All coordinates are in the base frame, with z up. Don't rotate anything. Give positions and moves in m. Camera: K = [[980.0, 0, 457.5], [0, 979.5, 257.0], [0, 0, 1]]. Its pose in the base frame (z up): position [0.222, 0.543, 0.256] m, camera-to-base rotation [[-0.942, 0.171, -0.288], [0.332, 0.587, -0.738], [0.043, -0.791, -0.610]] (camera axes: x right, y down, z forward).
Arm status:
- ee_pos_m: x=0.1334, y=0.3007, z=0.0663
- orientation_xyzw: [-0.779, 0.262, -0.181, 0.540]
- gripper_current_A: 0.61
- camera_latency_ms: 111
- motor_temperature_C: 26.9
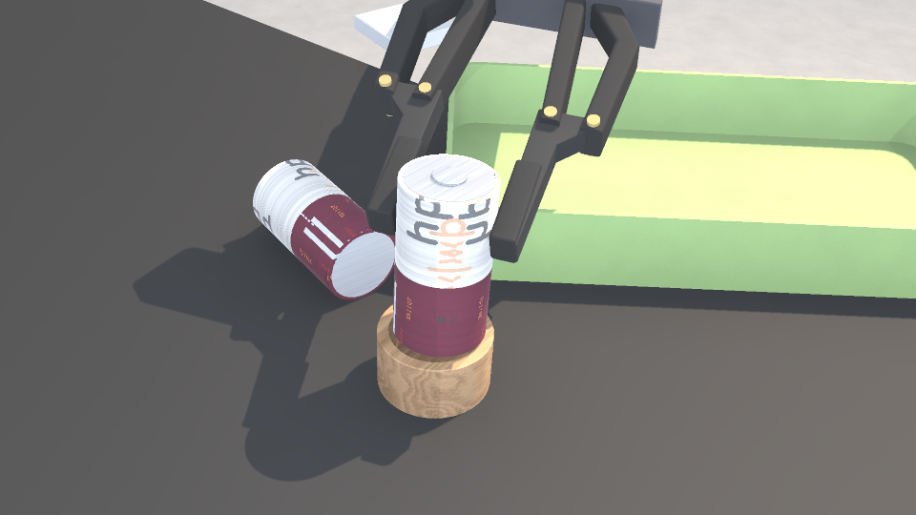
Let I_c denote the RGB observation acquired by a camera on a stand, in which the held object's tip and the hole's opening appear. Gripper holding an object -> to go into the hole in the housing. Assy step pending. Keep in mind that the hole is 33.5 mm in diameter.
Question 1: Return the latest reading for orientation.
[-0.779, 0.262, -0.181, 0.540]
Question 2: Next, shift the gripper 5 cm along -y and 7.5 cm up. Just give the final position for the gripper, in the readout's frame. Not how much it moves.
x=0.1334, y=0.2507, z=0.1413
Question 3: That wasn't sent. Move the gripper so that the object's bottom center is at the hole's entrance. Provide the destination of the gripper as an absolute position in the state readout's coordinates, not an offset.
x=0.1345, y=0.3001, z=0.0652
